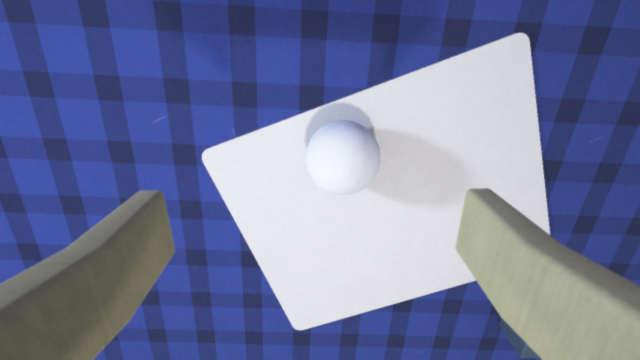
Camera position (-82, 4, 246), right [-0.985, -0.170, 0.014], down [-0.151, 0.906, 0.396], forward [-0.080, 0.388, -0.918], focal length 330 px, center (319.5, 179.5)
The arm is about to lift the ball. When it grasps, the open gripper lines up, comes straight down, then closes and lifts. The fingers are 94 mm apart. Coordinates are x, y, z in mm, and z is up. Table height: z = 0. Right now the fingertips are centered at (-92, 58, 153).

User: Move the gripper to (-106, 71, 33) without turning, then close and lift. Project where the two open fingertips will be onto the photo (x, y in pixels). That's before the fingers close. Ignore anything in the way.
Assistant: (263, 149) and (401, 149)

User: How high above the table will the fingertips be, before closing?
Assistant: 33 mm

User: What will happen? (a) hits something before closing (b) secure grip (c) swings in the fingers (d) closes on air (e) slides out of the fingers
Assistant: b
